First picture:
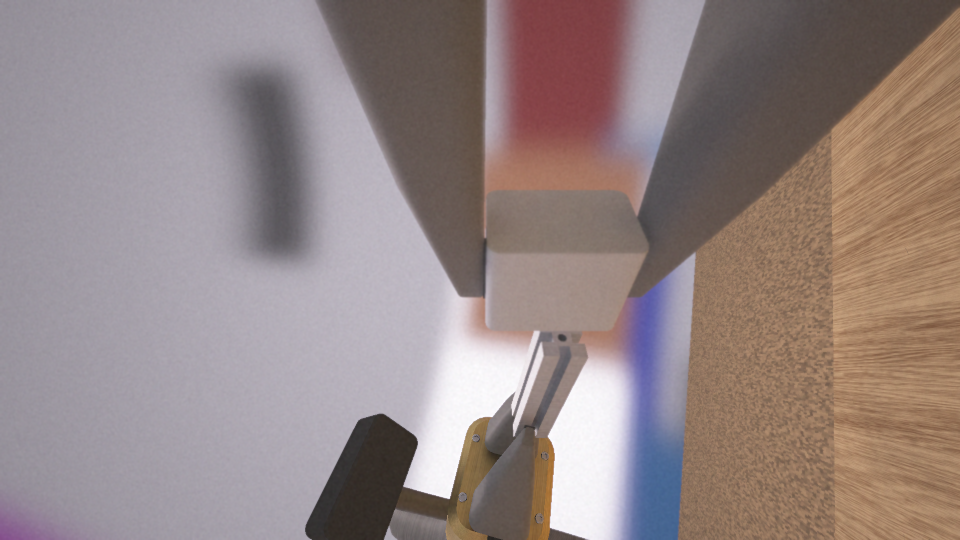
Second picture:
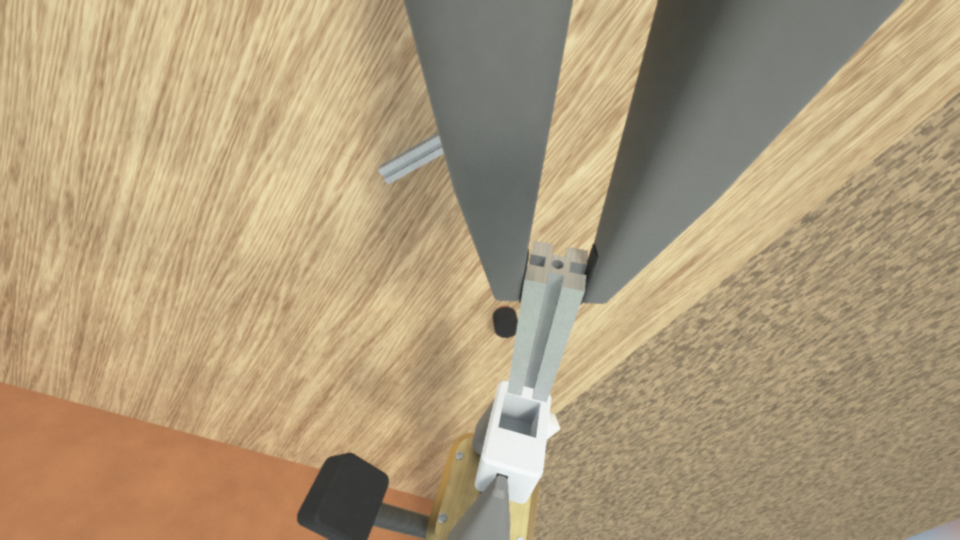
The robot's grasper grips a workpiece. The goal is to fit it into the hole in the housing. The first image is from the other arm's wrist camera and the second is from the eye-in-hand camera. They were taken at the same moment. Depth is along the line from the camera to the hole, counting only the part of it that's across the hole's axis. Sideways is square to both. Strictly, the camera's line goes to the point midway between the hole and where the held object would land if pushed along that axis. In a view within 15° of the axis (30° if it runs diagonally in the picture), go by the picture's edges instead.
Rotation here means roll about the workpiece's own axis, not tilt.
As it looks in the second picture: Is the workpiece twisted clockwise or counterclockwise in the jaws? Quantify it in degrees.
clockwise, 13°
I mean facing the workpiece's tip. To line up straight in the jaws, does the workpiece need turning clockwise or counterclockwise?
clockwise
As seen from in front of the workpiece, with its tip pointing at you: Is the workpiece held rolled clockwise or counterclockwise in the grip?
counterclockwise
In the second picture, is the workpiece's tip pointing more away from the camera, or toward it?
away
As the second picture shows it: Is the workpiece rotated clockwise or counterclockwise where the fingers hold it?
clockwise
